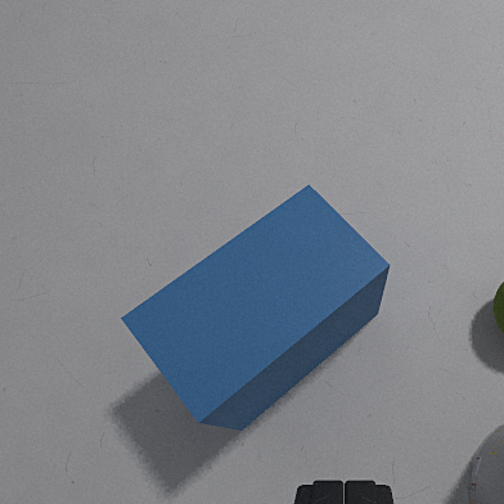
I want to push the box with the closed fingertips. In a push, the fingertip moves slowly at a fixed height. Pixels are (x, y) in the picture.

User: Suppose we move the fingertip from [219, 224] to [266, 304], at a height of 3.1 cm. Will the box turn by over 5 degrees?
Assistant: No
